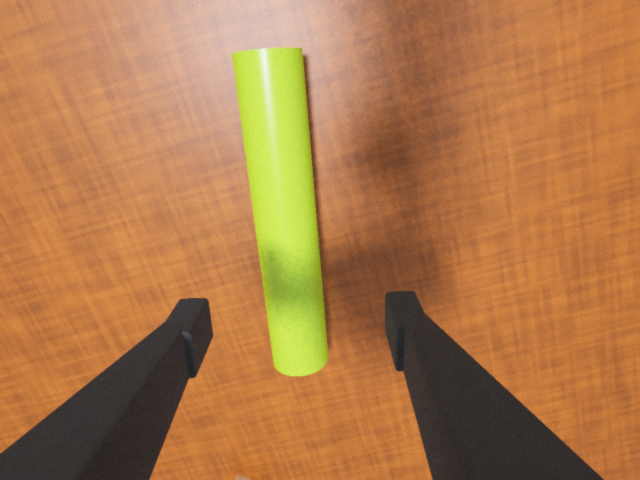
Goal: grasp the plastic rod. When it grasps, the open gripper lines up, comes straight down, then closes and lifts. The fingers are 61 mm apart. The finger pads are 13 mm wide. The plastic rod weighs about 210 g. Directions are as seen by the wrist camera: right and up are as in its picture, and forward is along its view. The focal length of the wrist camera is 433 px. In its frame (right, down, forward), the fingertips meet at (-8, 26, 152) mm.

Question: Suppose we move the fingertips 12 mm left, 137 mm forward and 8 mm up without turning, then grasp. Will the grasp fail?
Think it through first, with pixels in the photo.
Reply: Open fingertips: (244, 269) and (335, 266)
Their height above the table: 14 mm
Way in: clear.
The fingers overlap it by 25 mm from their tips.
Width at the pads: 38 mm
Once gripped, the pads press on it head-on.
Weight: about 210 g
Center of mass: (286, 224), 33 mm horizontally from the middle of where it's gripped
The pads can hold that.
Answer: No.

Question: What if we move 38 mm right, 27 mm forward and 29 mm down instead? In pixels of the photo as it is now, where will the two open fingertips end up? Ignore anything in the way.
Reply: (320, 374) and (467, 370)

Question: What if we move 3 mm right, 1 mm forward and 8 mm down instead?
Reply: (219, 340) and (391, 335)
